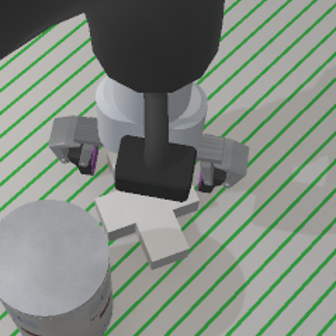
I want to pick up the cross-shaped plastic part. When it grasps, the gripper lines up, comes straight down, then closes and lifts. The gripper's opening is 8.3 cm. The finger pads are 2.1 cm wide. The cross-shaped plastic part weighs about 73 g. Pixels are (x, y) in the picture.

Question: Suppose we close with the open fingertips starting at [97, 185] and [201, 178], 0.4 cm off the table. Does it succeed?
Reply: Yes
